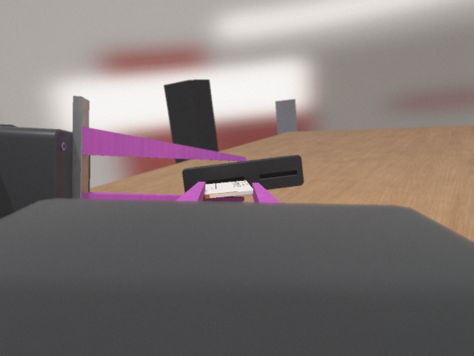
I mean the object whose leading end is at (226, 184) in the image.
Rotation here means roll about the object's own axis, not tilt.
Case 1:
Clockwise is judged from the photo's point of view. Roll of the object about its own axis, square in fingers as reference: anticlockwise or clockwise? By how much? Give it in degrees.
Anticlockwise, 6°
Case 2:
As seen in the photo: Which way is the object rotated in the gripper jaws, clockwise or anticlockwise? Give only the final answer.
Anticlockwise
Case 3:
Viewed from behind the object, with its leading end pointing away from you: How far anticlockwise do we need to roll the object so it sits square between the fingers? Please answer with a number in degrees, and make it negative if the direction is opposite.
-6
